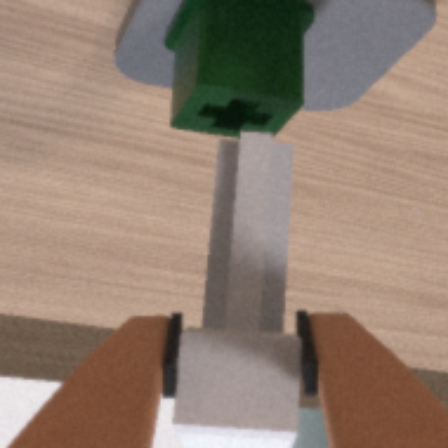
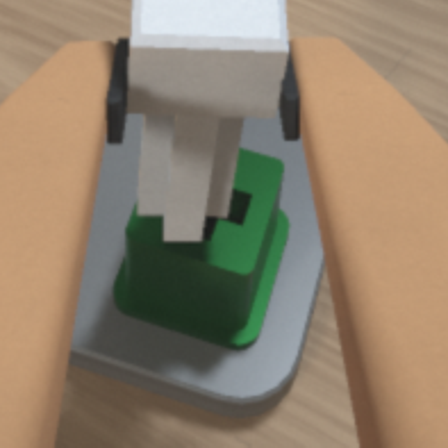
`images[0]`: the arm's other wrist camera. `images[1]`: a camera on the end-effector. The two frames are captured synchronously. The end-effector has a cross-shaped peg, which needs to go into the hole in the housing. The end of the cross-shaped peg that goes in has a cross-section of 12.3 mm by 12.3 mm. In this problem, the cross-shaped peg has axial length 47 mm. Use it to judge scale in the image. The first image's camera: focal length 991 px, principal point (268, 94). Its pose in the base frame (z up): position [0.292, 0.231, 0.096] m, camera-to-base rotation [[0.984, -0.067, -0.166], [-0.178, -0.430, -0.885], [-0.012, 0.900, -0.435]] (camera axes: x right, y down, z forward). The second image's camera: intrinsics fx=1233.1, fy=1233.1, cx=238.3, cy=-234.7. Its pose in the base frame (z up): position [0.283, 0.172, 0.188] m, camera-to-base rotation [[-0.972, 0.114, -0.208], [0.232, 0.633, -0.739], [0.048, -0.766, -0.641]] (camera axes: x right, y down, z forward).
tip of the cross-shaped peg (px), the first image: (255, 147)
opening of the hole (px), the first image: (235, 115)
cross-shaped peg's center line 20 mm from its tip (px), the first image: (247, 265)
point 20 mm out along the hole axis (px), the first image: (232, 225)
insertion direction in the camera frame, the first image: [0.01, -0.90, 0.44]
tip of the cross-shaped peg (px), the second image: (182, 198)
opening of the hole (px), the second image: (206, 197)
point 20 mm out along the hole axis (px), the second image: (211, 117)
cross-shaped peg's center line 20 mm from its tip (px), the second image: (192, 115)
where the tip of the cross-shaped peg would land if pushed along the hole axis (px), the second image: (181, 229)
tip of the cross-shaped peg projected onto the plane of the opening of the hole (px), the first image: (256, 103)
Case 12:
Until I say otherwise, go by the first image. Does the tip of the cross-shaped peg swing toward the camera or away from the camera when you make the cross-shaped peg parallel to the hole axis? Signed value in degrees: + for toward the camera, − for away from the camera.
1
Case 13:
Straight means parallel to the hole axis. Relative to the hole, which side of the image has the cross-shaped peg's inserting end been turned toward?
Right
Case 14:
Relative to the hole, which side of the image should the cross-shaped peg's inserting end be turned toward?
Left
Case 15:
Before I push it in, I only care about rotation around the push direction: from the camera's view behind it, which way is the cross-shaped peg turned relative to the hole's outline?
Counterclockwise
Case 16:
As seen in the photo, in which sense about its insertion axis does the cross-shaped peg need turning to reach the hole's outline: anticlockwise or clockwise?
clockwise
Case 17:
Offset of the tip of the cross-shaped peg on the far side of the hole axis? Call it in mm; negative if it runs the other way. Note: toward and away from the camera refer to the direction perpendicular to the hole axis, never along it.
-5.0
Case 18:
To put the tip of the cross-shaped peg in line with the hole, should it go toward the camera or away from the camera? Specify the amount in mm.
5.0 mm away
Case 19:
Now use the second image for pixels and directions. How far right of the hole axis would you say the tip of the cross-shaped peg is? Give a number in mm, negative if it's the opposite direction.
-3.4
